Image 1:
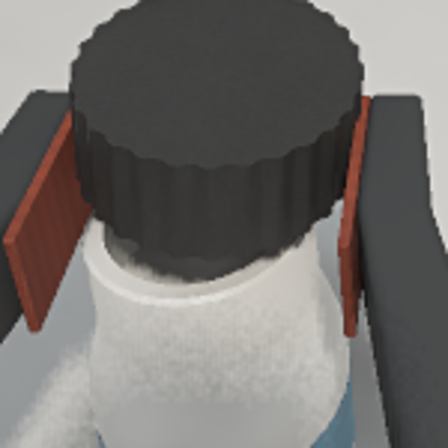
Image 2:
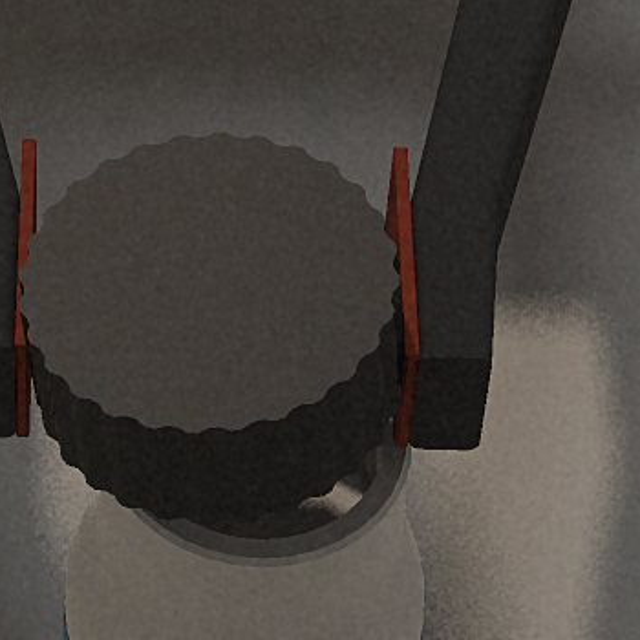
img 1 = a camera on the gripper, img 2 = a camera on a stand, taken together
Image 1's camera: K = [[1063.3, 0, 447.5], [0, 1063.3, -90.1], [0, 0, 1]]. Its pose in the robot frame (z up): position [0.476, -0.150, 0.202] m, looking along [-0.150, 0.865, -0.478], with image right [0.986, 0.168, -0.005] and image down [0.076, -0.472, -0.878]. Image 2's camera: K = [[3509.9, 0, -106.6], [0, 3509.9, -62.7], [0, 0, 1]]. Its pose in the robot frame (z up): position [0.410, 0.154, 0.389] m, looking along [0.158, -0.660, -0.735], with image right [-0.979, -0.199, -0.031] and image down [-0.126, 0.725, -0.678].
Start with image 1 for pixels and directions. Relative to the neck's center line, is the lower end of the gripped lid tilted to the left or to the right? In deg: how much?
Left, 6°
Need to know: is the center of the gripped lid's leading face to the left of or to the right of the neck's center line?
Right
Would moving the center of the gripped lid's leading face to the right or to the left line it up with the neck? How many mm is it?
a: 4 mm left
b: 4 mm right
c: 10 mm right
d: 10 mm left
a
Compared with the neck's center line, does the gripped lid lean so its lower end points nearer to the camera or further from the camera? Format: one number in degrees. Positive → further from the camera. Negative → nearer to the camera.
3
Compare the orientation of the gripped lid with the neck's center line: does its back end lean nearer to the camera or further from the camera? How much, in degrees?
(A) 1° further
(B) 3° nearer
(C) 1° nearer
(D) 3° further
B
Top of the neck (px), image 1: [198, 212]
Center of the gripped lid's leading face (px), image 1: [220, 152]
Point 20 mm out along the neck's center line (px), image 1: [180, 96]
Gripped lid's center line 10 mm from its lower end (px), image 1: [220, 94]
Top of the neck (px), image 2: [256, 430]
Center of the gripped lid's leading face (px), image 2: [218, 370]
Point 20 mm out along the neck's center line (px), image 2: [265, 311]
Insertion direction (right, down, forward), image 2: [0.03, 0.68, 0.73]
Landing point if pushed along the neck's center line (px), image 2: [215, 431]
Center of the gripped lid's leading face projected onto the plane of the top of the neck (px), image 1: [228, 211]
